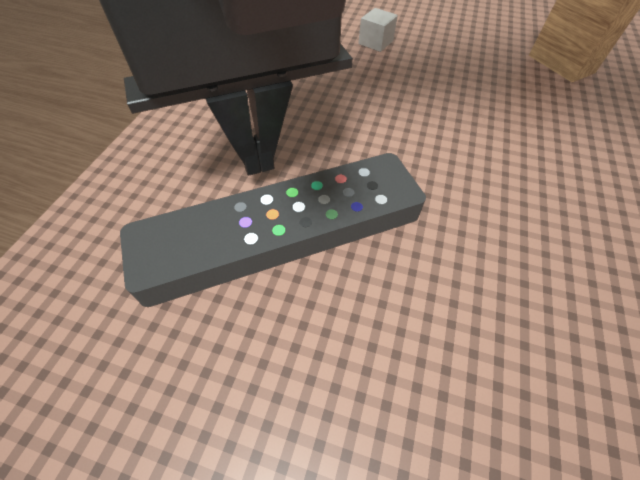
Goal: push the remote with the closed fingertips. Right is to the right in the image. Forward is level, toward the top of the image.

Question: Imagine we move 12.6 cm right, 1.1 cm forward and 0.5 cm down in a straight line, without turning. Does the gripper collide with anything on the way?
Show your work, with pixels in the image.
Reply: Path of the gripper's tip: [260, 169] to [446, 163]
Height above the table: 1.4 cm to 0.9 cm
After 5.7 cm, a finger hits the remote at [362, 159].
Answer: Yes.
